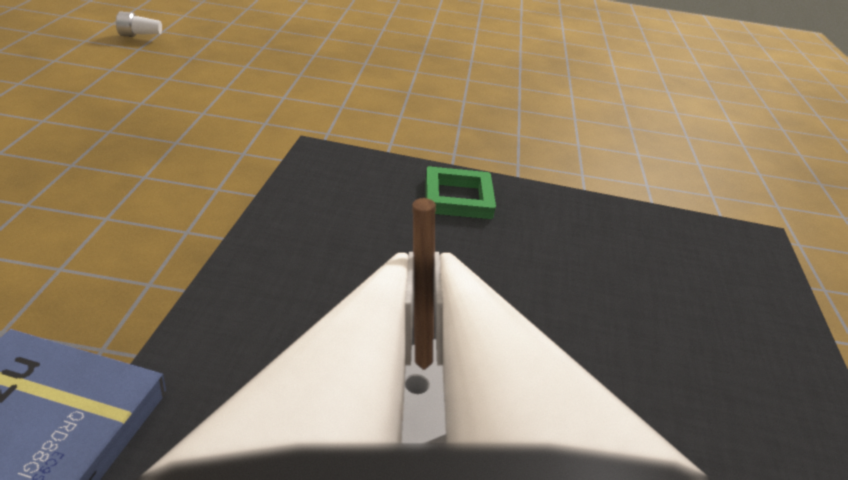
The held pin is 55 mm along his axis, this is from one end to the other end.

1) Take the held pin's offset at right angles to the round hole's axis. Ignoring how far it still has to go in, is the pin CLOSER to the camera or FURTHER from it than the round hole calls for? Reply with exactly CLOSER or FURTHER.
CLOSER

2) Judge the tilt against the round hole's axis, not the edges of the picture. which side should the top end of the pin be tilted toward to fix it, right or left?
right

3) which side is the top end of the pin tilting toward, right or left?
left

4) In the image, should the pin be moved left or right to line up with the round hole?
Left

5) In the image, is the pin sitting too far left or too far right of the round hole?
Right
